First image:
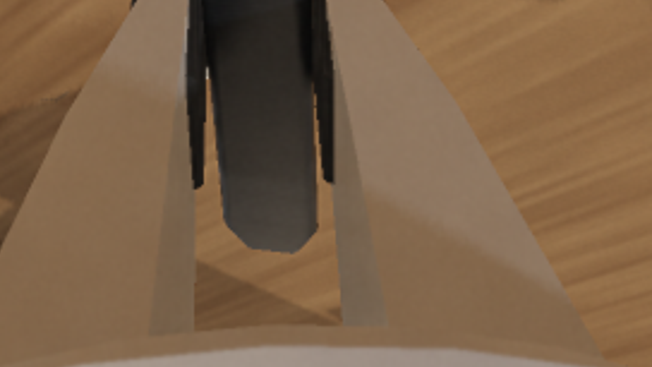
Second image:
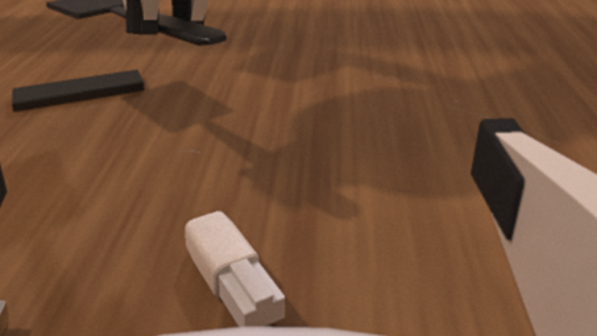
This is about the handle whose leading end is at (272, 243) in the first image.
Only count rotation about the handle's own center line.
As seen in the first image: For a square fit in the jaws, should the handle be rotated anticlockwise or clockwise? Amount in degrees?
Anticlockwise, 12°
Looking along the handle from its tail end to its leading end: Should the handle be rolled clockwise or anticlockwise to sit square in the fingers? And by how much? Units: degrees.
Anticlockwise, 12°
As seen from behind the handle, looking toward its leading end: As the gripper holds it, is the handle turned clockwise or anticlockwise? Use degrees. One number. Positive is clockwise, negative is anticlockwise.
12
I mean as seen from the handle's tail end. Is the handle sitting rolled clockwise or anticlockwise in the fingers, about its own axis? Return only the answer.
Clockwise
